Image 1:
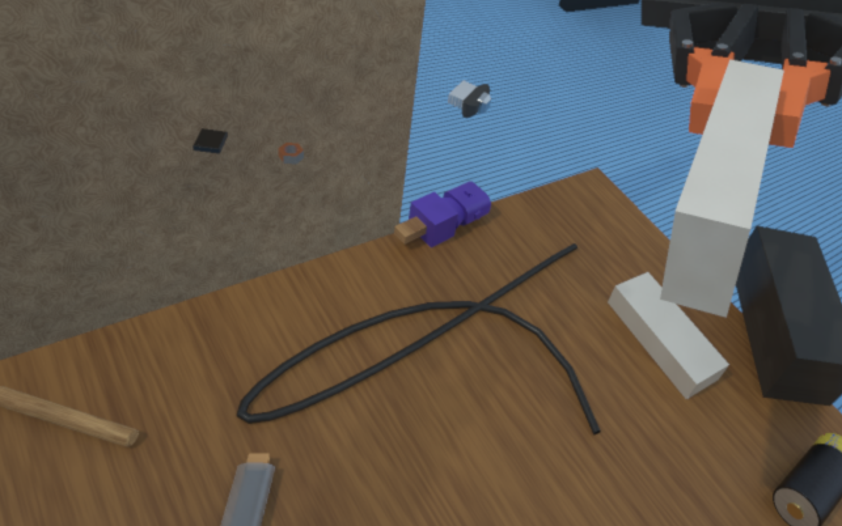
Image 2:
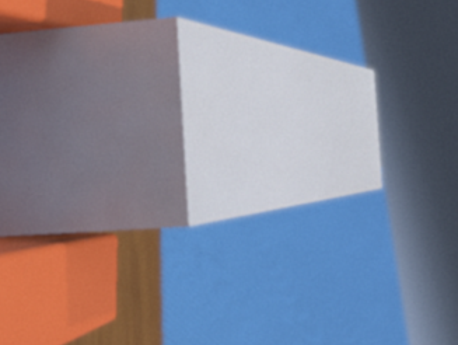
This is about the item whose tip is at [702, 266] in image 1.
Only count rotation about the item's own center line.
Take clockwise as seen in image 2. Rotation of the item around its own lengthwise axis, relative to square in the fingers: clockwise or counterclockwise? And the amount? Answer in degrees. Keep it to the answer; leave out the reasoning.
counterclockwise, 4.5 deg
